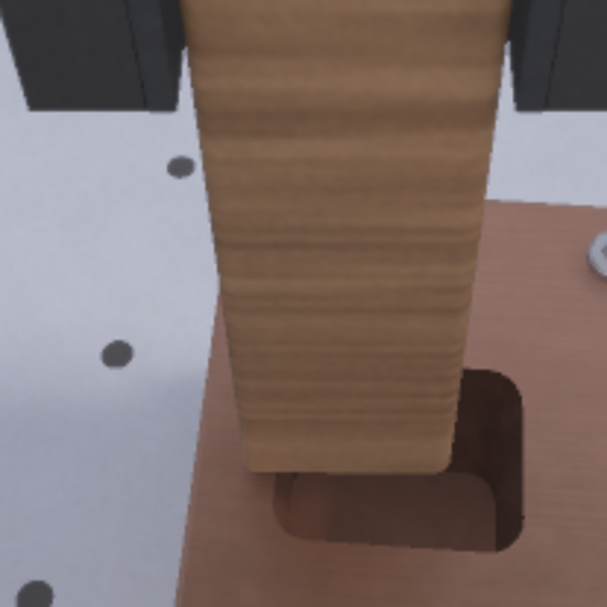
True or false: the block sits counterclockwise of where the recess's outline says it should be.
True.

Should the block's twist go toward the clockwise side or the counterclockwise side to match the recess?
clockwise

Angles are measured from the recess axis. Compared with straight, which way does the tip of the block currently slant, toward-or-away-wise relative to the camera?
Toward the camera

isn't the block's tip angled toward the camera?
yes

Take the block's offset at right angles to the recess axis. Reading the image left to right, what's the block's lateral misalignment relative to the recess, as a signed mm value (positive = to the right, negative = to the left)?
-4.4 mm

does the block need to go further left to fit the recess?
no

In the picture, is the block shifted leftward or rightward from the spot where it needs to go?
It's shifted leftward.

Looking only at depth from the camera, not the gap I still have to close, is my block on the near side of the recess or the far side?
It's on the far side.
